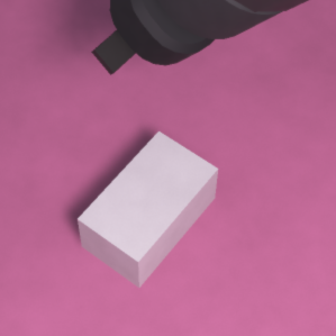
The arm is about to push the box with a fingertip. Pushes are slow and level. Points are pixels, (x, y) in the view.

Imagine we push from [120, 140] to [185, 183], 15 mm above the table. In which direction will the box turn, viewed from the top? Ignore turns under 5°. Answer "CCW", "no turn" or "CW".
CW
